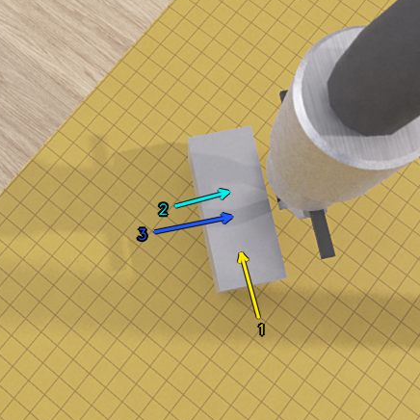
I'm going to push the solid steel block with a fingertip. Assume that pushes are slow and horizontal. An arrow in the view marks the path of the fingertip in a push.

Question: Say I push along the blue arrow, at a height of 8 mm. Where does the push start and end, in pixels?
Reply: From [155, 231] to [230, 216]

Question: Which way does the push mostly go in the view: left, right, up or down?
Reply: right

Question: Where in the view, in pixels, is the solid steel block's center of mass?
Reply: [233, 212]

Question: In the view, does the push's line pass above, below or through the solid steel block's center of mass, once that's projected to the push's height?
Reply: Through it

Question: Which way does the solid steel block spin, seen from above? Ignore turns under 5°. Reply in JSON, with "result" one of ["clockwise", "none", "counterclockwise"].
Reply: {"result": "none"}
